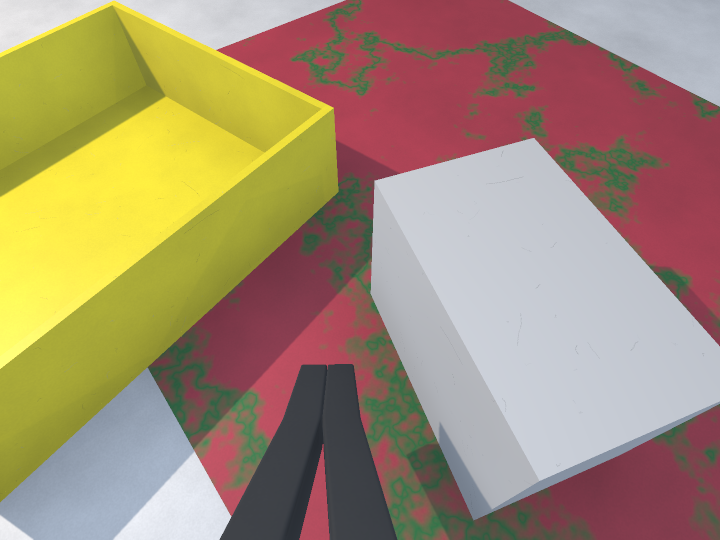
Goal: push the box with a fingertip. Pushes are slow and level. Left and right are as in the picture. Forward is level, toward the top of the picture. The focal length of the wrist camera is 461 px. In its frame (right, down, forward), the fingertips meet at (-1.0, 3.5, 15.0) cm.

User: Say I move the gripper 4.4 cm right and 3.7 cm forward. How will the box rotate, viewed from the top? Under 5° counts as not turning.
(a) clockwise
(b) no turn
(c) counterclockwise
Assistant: a

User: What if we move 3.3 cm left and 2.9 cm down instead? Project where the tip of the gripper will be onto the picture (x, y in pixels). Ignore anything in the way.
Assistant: (246, 407)

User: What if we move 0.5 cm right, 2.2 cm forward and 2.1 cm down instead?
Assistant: (347, 345)
